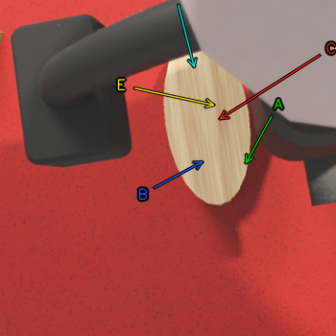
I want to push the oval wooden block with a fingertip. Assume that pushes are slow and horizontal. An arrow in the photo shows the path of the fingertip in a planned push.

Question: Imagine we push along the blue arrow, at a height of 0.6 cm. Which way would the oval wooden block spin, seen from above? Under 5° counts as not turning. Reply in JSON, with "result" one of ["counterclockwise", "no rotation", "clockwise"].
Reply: {"result": "counterclockwise"}
